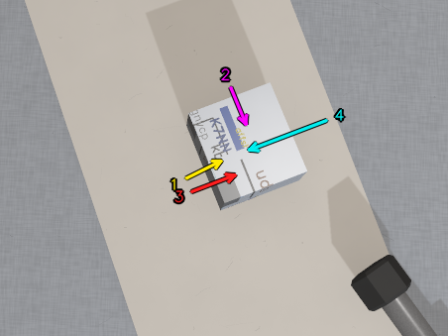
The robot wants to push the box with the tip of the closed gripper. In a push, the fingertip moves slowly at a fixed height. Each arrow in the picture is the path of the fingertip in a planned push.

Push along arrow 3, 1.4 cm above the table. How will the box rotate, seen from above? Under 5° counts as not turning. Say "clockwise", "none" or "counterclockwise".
counterclockwise
